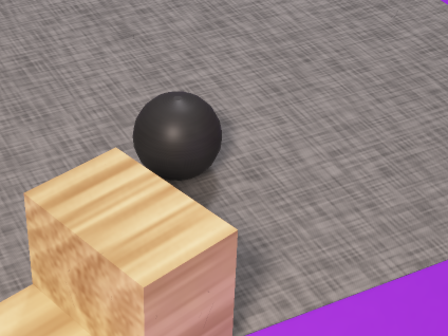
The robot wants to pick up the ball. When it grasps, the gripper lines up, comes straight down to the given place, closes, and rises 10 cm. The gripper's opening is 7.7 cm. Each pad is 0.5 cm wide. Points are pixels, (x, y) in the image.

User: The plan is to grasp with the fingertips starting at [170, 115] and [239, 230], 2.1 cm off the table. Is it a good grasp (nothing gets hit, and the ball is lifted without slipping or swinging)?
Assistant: No
